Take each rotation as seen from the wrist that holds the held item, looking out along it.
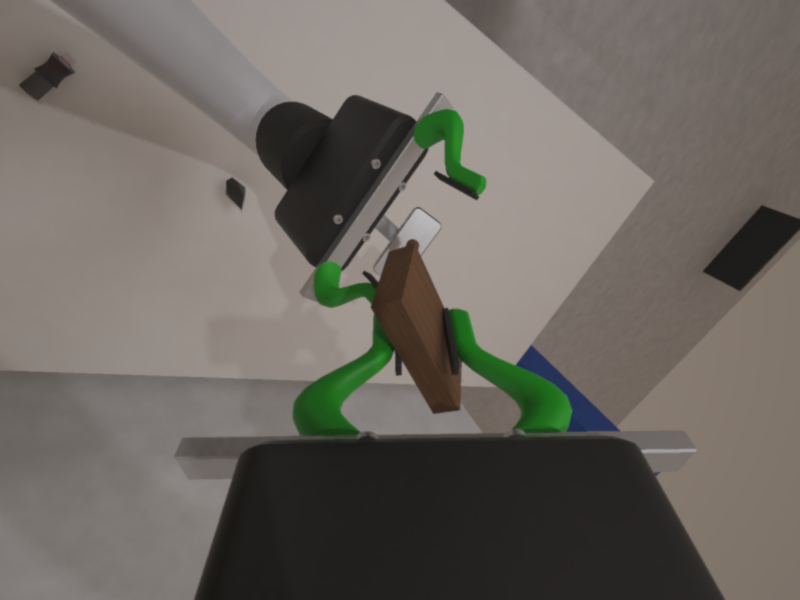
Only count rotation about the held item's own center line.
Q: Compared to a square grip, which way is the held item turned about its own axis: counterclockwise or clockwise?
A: Counterclockwise
